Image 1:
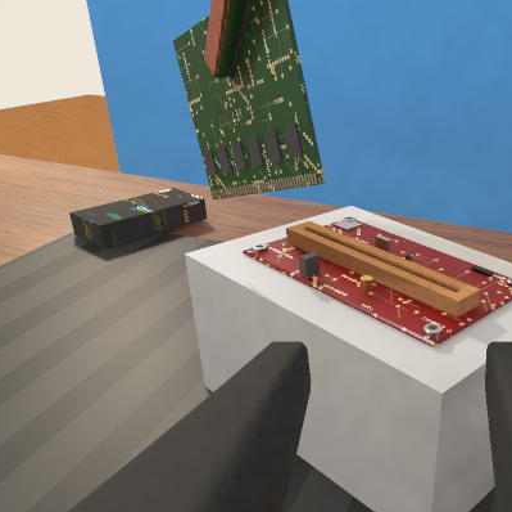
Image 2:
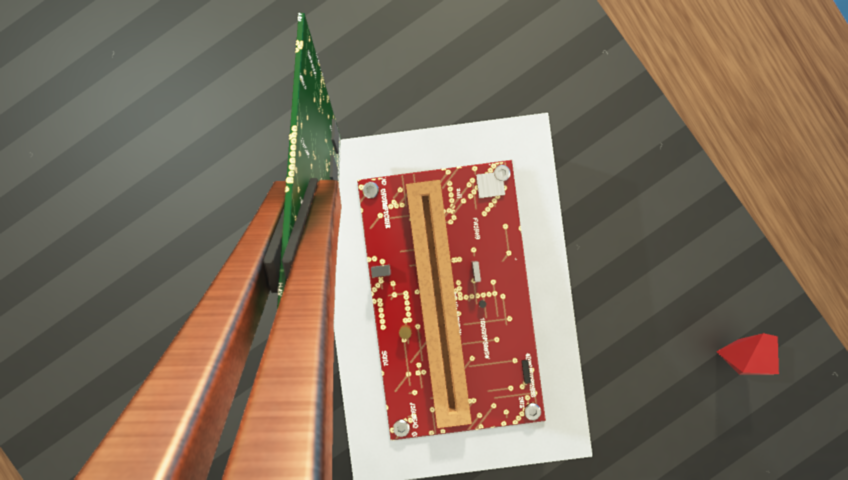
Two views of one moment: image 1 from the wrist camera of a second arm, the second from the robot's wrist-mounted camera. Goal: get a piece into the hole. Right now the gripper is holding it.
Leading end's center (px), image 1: x=261, y=192
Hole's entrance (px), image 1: x=374, y=255
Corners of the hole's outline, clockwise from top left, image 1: x=304, y=228, x=309, y=227, x=458, y=288, x=453, y=290
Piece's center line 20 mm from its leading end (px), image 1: x=249, y=140
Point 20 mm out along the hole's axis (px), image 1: x=375, y=211
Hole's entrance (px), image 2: x=438, y=303
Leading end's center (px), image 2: x=334, y=248
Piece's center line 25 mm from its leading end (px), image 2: x=322, y=224
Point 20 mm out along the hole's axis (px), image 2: x=440, y=310
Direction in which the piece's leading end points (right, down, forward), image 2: [0.01, 0.32, 0.95]
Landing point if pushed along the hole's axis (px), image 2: x=346, y=247
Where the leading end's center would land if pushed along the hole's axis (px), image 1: x=266, y=258
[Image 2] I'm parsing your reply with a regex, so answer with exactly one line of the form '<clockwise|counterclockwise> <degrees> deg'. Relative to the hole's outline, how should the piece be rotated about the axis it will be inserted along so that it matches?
counterclockwise 6 deg
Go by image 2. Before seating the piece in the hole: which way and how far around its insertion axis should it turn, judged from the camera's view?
counterclockwise 6°
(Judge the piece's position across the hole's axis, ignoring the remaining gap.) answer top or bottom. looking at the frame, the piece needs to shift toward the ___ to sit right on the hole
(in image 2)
bottom
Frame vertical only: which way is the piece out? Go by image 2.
Toward the top
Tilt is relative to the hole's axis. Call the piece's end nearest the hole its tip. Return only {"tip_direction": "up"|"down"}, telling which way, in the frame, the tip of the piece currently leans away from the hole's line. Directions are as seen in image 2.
{"tip_direction": "down"}
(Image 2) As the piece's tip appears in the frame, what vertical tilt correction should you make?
Tip tilted up
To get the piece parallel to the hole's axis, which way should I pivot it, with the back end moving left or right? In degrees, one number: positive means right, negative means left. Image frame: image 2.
0
